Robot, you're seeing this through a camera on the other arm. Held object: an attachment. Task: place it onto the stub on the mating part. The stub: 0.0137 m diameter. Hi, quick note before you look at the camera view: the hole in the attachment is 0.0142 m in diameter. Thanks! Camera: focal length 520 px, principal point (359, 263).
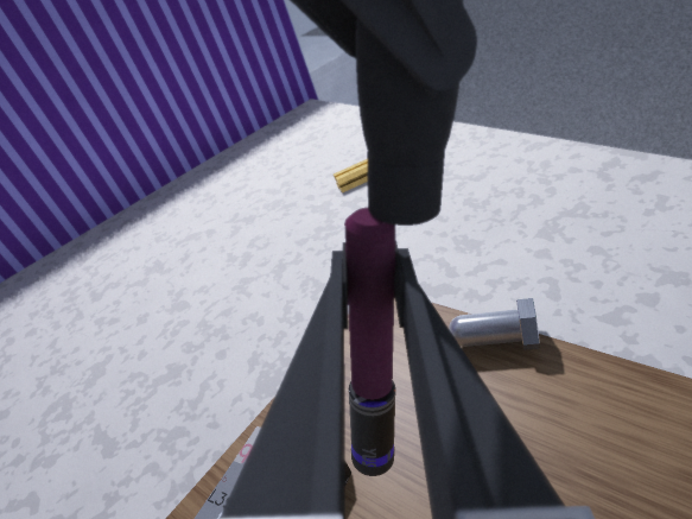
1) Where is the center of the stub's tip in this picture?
(370, 216)
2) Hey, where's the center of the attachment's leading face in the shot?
(404, 207)
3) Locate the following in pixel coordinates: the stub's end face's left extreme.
(351, 215)
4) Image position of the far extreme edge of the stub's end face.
(370, 206)
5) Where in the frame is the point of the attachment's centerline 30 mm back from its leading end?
(407, 94)
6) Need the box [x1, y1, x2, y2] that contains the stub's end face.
[351, 206, 388, 225]
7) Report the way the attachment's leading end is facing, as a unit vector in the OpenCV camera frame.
[0.02, 0.82, 0.57]
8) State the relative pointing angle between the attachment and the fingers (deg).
44°
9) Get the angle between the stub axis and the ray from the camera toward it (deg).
60°
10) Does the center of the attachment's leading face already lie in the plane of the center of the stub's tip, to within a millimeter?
yes
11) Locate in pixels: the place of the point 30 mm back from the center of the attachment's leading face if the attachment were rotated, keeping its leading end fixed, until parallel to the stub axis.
(407, 95)
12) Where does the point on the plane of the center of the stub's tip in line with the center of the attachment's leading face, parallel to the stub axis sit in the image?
(404, 208)
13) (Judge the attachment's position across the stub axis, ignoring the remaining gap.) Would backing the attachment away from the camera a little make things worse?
Yes
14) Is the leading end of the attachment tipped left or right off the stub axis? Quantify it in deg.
0°
